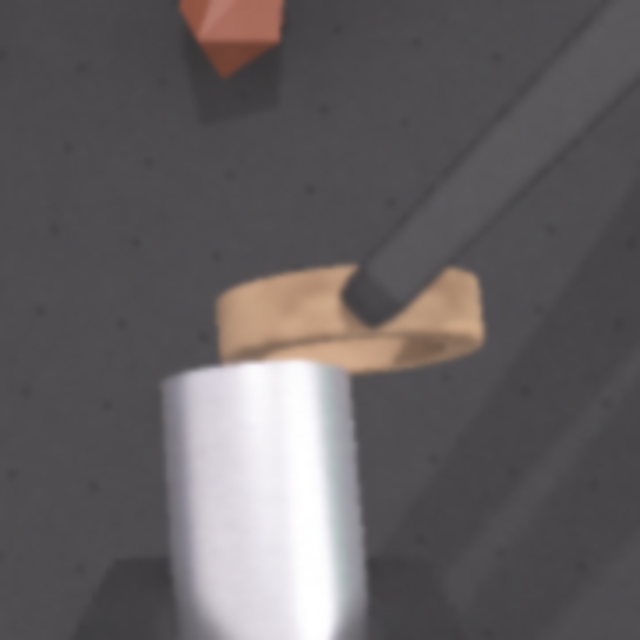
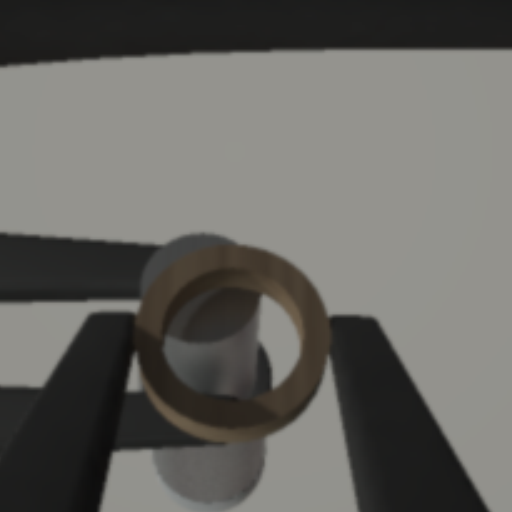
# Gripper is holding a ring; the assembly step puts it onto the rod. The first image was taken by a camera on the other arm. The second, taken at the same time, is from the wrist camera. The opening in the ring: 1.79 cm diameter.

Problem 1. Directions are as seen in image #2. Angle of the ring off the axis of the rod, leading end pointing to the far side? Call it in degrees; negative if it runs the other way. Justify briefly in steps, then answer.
If it were straight, the ring would be seen about 22° from end-on
It's seen about 22° from end-on
Its rear end leans 22 - 22 = 0°
So: 0
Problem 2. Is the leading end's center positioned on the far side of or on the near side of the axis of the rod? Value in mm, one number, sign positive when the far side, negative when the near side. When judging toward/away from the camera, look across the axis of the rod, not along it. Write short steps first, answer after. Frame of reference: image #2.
Image #2: leading end at (232,349), rod at (201,286)
Image #1: leading end at (351,355), rod at (255,378)
Let g be the gap along the axis, d the offset away from image #2's camera, and s the offset to the right in image #2
s ≈ 4.0 mm
In image #2 it looks -8.4 mm out along the axis: 0.43 g + 0.9 d - 0.03 s = -8.4
In image #1 it looks 1.5 mm out along the axis: 0.99 g + 0.03 d - 0.14 s = 1.5
Solving: g = 2.4 mm, d = -10.3 mm
So: -10.3
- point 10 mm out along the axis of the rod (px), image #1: (247,270)
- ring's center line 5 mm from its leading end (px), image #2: (232,334)
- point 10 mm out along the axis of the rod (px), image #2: (199,253)
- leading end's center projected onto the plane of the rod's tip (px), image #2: (232,356)
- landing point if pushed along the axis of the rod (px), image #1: (353,380)
